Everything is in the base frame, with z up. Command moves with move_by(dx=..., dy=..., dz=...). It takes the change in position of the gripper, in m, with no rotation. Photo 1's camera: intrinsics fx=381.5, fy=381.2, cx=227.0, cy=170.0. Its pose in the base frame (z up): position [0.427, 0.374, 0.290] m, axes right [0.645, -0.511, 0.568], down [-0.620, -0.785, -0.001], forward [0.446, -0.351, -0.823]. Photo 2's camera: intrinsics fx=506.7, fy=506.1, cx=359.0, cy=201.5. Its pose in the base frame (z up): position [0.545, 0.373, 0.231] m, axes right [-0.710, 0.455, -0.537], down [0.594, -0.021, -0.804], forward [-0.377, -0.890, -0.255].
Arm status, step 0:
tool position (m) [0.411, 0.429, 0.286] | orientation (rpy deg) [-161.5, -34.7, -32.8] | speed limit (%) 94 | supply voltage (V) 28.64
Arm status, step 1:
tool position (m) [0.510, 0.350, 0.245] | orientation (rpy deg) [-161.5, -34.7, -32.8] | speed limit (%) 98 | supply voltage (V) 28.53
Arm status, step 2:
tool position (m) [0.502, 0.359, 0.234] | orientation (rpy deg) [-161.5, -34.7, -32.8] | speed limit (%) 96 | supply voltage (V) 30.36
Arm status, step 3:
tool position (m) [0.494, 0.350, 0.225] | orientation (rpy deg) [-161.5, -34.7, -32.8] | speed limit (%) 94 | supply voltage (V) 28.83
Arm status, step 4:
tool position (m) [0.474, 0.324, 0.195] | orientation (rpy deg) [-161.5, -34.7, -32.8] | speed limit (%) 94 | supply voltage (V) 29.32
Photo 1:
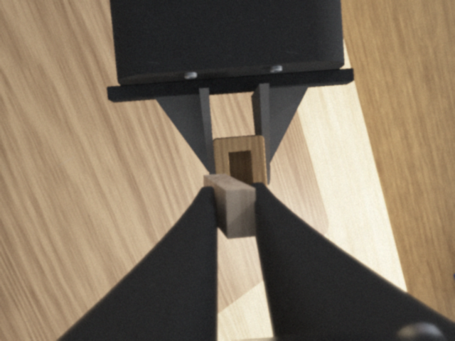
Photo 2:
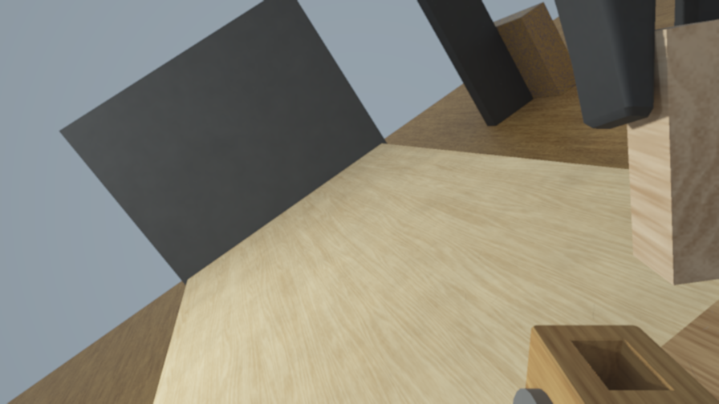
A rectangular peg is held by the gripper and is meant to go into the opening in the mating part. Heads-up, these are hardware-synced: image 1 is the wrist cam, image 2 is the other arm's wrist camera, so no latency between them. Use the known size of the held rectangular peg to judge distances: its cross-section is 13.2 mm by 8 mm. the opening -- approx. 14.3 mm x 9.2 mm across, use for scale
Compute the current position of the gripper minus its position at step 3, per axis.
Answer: [-0.020, -0.026, -0.030]
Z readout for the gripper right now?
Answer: 0.195 m
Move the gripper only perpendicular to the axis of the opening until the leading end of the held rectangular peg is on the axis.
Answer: move_by(dx=0.011, dy=0.000, dz=0.006)
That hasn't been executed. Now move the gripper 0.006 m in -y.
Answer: move_by(dx=0.000, dy=-0.006, dz=0.000)
